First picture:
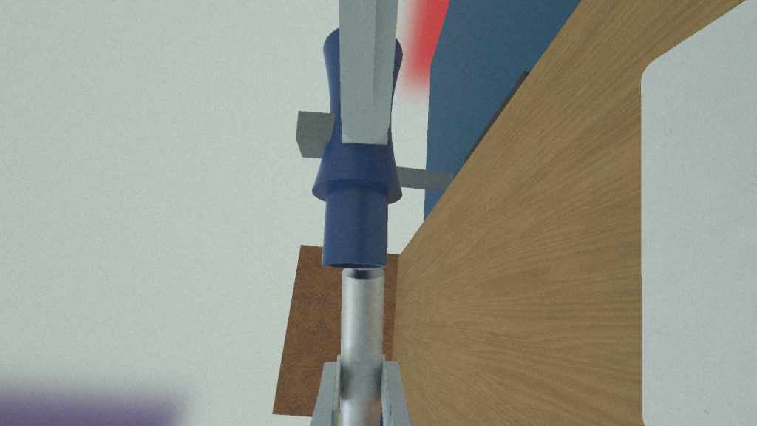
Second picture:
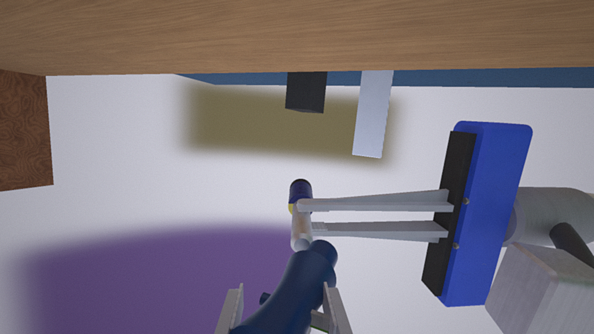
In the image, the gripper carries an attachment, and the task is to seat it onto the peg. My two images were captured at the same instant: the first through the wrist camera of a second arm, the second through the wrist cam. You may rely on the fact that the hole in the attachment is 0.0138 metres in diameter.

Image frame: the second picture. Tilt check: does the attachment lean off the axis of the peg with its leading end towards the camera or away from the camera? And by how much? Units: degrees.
Away, 5°
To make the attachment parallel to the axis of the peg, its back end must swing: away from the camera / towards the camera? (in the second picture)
Away
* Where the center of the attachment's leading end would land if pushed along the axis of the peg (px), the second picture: (322, 250)
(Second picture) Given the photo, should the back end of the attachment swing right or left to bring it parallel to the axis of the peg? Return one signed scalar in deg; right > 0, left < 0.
22
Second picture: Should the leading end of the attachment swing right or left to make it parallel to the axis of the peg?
Left
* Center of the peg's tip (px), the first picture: (363, 265)
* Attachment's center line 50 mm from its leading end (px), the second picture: (281, 325)
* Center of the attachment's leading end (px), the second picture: (322, 253)
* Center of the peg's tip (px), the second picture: (302, 245)
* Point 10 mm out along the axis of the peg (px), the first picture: (364, 232)
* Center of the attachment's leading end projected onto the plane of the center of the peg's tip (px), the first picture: (354, 278)
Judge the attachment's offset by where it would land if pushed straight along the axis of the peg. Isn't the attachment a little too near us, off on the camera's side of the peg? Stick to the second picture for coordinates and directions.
No
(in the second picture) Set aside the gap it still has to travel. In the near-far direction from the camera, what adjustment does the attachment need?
Move it nearer the camera.
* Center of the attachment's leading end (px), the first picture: (354, 266)
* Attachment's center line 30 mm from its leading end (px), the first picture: (359, 158)
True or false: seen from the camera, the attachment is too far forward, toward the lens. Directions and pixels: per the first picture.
True
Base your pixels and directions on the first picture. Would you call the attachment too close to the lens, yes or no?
Yes
